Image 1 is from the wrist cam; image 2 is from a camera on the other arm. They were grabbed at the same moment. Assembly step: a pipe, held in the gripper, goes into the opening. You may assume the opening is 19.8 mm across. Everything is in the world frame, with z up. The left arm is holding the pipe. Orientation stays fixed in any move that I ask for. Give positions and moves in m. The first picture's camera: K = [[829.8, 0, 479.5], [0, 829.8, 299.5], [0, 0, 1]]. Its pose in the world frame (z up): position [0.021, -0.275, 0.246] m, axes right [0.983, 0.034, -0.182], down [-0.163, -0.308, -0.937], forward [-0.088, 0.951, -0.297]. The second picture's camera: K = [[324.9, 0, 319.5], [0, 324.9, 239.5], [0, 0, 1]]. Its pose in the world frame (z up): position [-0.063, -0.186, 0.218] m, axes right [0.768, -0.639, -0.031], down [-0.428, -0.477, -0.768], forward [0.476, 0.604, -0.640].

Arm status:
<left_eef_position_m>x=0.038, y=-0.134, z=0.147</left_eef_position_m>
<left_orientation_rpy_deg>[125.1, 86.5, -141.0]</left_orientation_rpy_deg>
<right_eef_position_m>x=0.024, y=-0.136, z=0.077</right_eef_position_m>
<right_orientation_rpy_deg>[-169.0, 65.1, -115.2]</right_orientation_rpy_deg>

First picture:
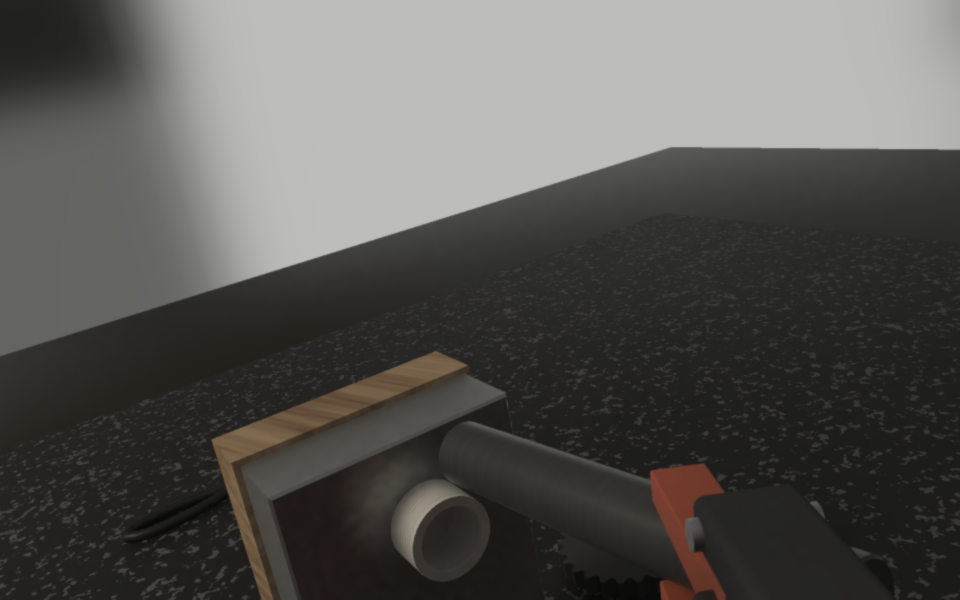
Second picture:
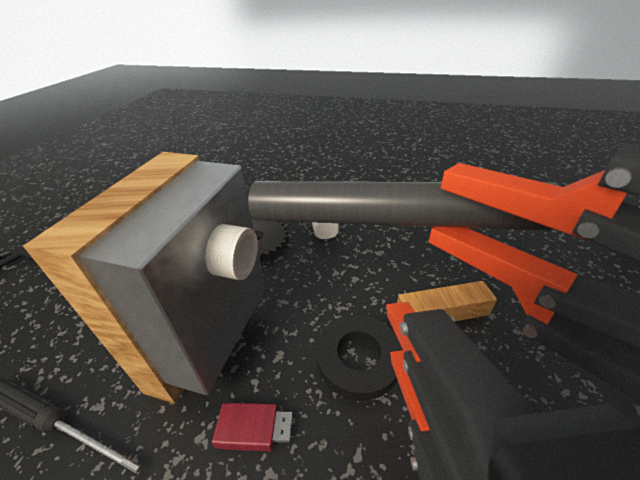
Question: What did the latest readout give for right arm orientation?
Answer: [-169.0, 65.1, -115.2]
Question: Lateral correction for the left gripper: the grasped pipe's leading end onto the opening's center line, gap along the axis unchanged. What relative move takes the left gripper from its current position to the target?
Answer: x=-0.005, y=-0.003, z=-0.028
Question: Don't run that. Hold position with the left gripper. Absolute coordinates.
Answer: x=0.038, y=-0.134, z=0.147
